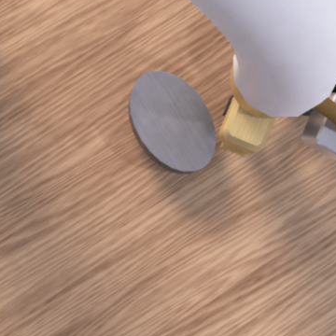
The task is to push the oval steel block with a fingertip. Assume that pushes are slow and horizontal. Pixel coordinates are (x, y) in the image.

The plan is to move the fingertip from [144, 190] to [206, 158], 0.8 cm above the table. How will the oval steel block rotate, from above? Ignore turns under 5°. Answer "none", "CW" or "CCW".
CCW
